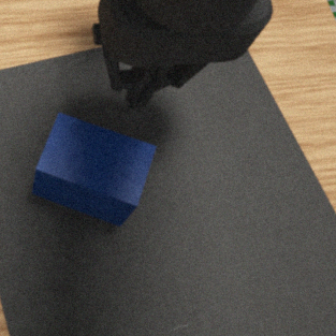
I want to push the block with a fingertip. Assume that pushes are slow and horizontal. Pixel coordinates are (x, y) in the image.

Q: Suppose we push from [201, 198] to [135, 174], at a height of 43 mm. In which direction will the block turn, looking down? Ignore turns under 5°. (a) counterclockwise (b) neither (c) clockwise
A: b
